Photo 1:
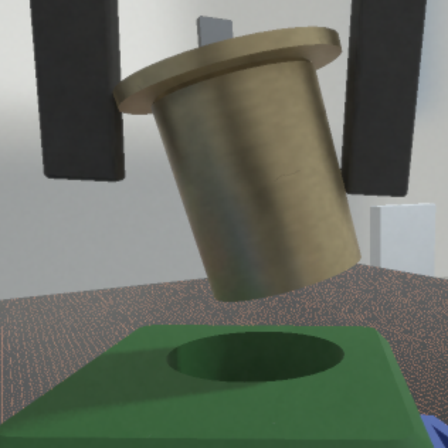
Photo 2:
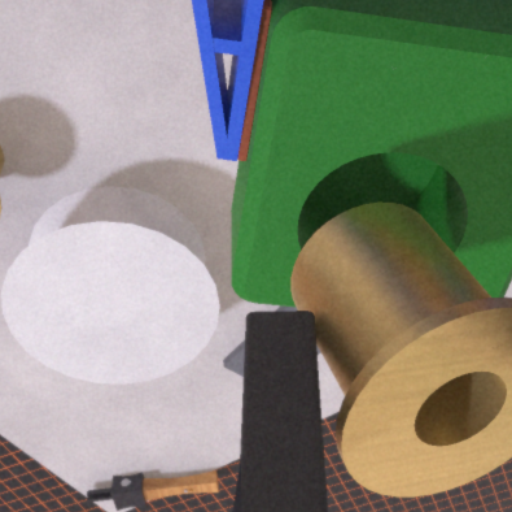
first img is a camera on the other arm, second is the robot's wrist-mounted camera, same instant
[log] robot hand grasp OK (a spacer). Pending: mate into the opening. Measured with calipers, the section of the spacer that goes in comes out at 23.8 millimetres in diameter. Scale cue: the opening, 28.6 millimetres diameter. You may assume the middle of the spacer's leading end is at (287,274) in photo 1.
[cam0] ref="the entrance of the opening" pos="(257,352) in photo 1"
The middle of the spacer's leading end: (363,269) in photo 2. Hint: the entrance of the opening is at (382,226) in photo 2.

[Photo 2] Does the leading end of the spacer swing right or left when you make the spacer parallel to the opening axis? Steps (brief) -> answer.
Leading end at (363,269)
30 mm back along its center line: (458,406)
If it were straight, that would be at (395,420)
The difference has a component of 65.0 px right
At about 8.08 px/mm, that's 65.0 / 8.08 = 8.0 mm
Its tail end leans asin(8.0 / 30) = 15° that way, so its leading end points left
So: right
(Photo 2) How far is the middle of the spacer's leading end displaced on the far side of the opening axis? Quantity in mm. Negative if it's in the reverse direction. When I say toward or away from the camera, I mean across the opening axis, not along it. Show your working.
Photo 2: leading end at (363,269), opening at (382,226)
Photo 1: leading end at (287,274), opening at (257,352)
Let g be the gap along the axis, d the offset away from photo 2's camera, and s the offset to the right in photo 2
s ≈ -4.4 mm
In photo 2 it looks 5.6 mm out along the axis: 0.6 g + 0.8 d + 0.02 s = 5.6
In photo 1 it looks 12.1 mm out along the axis: 0.96 g + 0.27 d - 0.08 s = 12.1
Solving: g = 13.0 mm, d = -2.6 mm
So: -2.6
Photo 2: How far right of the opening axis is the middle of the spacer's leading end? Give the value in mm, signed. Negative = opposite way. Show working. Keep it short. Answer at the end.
Leading end at (363,269), opening at (382,226)
Gap along the axis ≈ 13.0 mm
Pushed straight in, it lands at (353,220)
Its miss has a component of 26.7 px left
Scale that way ≈ 6.04 px/mm
Offset = 26.7 / 6.04 = 4.4 mm
So: -4.4
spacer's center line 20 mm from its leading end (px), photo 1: (250,145)
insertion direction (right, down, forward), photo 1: [-0.01, 0.98, 0.22]
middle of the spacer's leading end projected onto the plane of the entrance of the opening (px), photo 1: (288,354)
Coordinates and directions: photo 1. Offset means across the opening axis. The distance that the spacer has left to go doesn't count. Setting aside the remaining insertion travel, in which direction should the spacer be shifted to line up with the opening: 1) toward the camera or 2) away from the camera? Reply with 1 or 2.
2
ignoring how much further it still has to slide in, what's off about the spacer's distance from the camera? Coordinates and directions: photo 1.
it's too close
